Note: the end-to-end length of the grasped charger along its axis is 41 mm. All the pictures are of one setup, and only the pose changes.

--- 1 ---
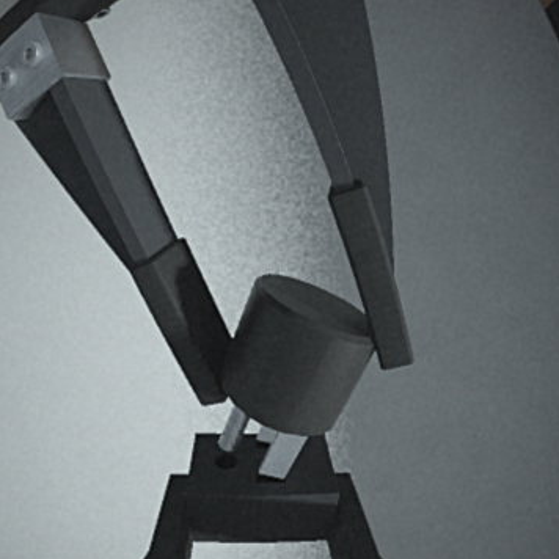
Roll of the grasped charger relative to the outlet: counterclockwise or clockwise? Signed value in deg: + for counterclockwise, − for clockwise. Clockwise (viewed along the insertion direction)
+0.7

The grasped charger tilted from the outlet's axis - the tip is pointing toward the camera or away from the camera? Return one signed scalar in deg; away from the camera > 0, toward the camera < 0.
-1.6

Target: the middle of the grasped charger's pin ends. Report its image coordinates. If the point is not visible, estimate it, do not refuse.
(249, 452)

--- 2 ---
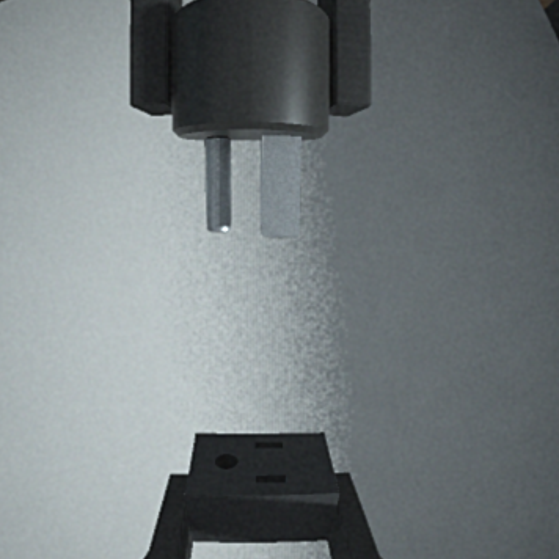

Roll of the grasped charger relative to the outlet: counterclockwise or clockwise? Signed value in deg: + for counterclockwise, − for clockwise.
0.0

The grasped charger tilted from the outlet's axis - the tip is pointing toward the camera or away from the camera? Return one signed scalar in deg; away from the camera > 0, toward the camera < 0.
0.0

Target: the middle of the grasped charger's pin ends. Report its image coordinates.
(250, 231)

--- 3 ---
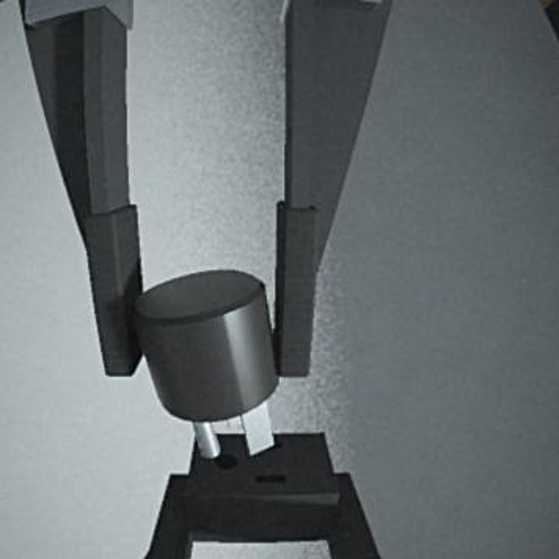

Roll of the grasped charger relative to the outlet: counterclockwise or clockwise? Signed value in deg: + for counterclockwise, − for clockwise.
+25.8

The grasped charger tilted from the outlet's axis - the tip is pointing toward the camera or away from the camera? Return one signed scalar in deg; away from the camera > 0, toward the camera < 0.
+0.2

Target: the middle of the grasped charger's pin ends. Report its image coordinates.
(232, 443)

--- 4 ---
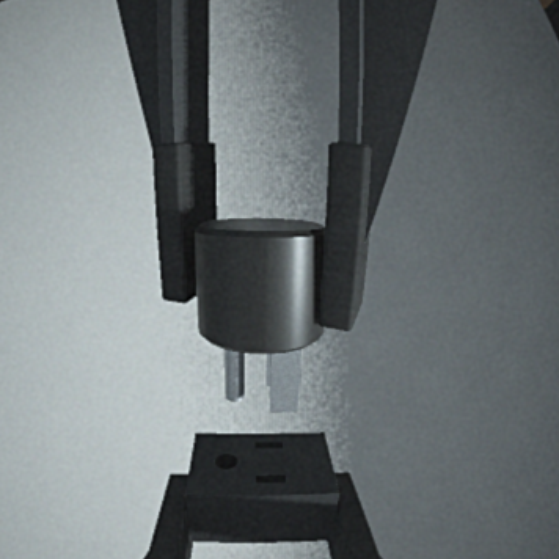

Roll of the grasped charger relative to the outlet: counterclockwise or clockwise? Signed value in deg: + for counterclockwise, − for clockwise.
+1.6

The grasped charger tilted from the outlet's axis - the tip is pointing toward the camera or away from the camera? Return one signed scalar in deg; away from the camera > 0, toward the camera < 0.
-3.1

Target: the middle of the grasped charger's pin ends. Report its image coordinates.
(259, 398)

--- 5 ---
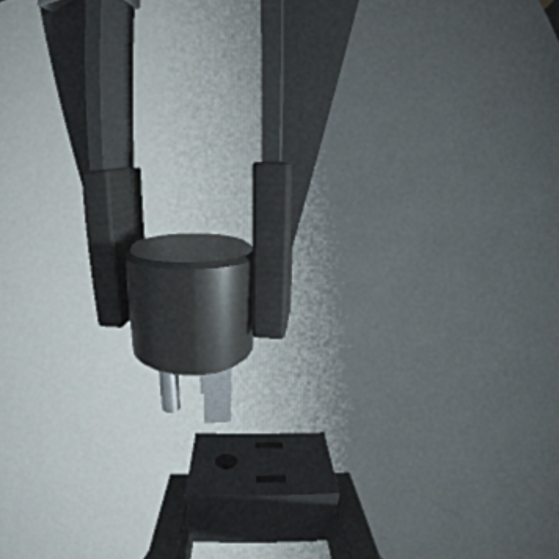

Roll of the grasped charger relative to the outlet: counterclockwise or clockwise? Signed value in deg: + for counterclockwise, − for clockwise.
+10.1

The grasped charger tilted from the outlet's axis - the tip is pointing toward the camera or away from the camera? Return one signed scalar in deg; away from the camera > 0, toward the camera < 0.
+0.6

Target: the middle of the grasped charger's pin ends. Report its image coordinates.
(194, 407)

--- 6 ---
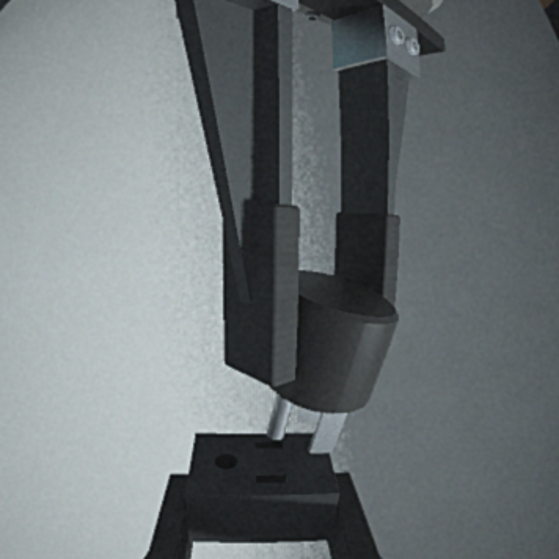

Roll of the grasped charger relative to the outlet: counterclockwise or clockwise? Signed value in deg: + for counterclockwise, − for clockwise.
+9.1

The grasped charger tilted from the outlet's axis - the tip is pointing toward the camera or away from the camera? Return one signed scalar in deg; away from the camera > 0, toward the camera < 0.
-1.2

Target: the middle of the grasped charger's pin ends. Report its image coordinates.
(295, 436)

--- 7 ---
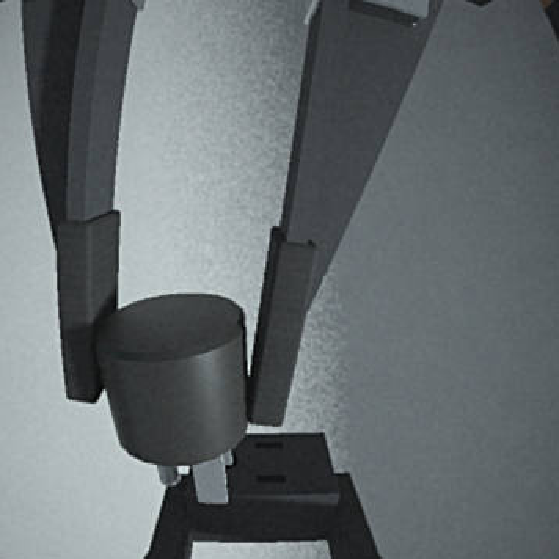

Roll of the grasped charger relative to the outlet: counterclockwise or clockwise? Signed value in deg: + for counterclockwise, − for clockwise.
-2.1

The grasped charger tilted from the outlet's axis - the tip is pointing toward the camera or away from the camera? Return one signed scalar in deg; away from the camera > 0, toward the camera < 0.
-0.7

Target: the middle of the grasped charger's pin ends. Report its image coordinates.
(194, 481)

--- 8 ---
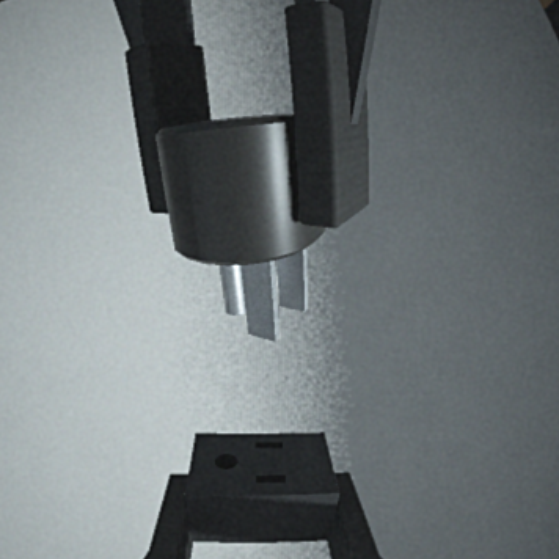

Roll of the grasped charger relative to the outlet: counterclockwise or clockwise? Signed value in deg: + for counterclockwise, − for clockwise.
-33.5

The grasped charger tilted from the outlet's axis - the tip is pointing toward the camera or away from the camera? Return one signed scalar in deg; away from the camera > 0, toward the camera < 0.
+7.9

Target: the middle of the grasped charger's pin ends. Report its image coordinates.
(258, 317)
